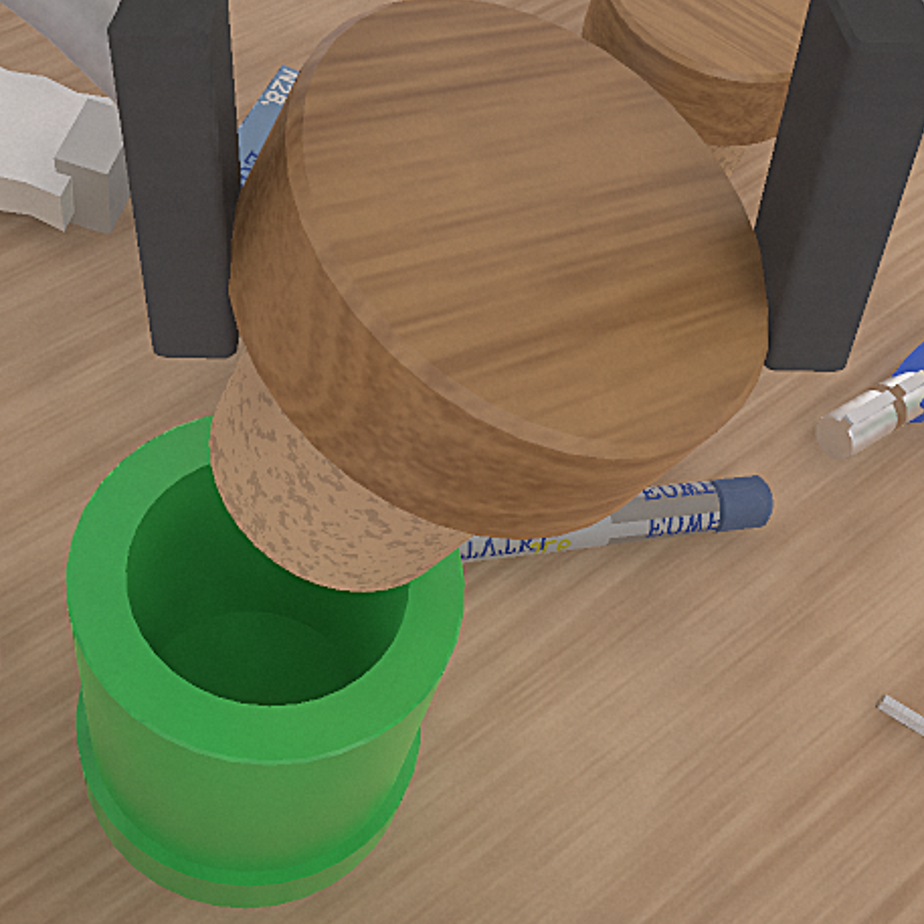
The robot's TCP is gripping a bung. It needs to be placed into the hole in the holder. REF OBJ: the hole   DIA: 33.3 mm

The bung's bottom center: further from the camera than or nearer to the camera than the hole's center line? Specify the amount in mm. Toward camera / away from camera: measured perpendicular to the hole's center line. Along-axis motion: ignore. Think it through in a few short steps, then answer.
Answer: Bottom at (340, 467), hole at (269, 574)
Gap along the axis ≈ 15.0 mm
Pushed straight in, it lands at (327, 532)
Its miss has a component of 50.1 px further from the camera
Scale that way ≈ 7.37 px/mm
Offset = 50.1 / 7.37 = 6.8 mm
Final answer: Further, 6.8 mm
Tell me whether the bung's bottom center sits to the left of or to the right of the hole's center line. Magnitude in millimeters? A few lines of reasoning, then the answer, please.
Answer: Bottom at (340, 467), hole at (269, 574)
Gap along the axis ≈ 15.0 mm
Pushed straight in, it lands at (327, 532)
Its miss has a component of 49.9 px to the right
Scale that way ≈ 8.41 px/mm
Offset = 49.9 / 8.41 = 5.9 mm
Final answer: Right, 5.9 mm
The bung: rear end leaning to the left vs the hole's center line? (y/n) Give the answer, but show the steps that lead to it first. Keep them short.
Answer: Bottom at (340, 467)
30 mm back along its center line: (463, 314)
If it were straight, that would be at (374, 291)
The difference has a component of 92.2 px to the right
At about 10.94 px/mm, that's 92.2 / 10.94 = 8.4 mm
Its rear end leans asin(8.4 / 30) = 16° that way, so its bottom points to the left
Final answer: No
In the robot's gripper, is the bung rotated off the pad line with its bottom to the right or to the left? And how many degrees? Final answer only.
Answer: Left, 24°
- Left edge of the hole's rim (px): (128, 551)
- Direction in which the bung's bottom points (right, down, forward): [-0.41, 0.40, 0.82]
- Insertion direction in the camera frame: [-0.14, 0.45, 0.88]
